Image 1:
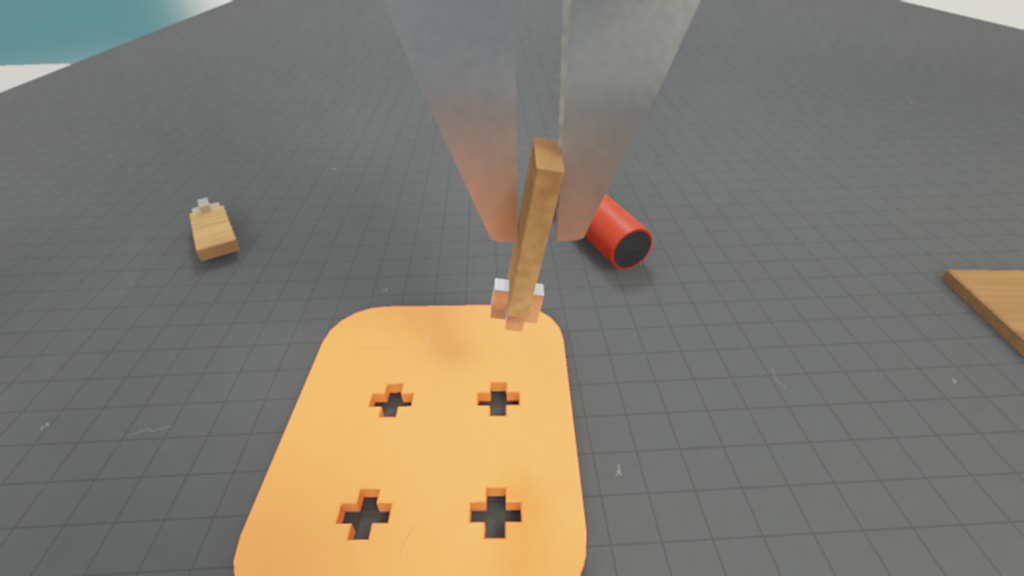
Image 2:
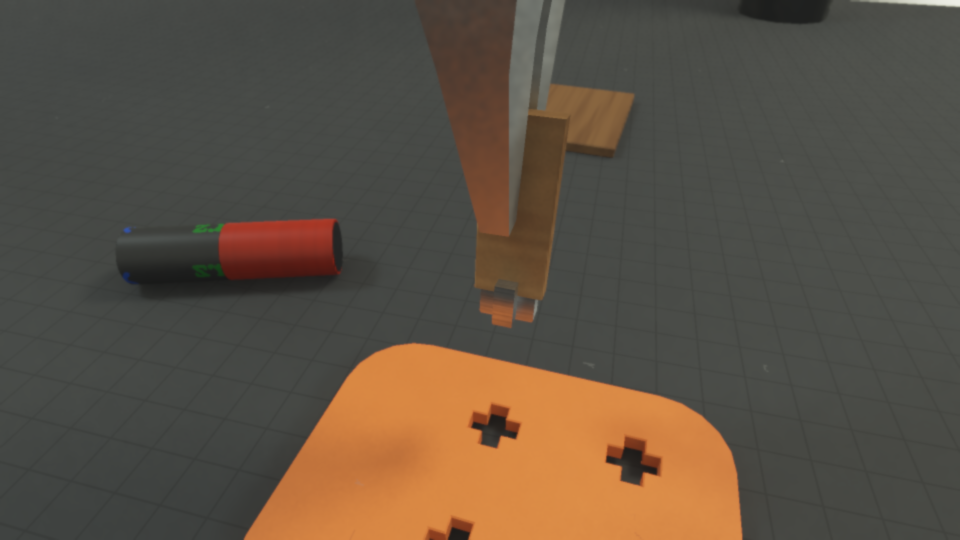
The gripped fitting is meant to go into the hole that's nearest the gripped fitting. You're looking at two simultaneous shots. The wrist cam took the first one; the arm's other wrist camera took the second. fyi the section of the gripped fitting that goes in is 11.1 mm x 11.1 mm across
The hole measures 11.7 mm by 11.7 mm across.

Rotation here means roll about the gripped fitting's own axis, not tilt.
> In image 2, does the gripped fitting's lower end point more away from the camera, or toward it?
Away

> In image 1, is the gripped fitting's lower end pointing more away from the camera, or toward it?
Away
